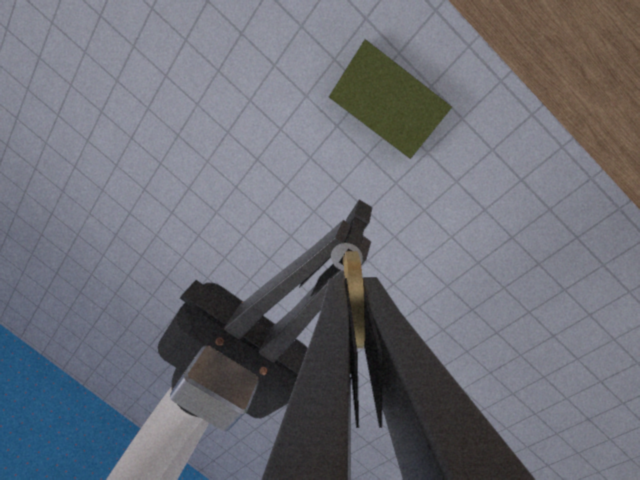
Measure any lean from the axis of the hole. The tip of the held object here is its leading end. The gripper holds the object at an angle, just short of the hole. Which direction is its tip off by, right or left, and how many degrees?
Left, 7 degrees
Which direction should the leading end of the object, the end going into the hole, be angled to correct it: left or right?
right
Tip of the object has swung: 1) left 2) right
1
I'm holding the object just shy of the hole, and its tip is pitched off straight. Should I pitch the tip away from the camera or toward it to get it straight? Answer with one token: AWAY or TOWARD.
TOWARD
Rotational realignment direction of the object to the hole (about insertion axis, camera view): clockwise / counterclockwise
clockwise
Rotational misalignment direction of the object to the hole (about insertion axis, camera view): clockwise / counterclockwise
counterclockwise
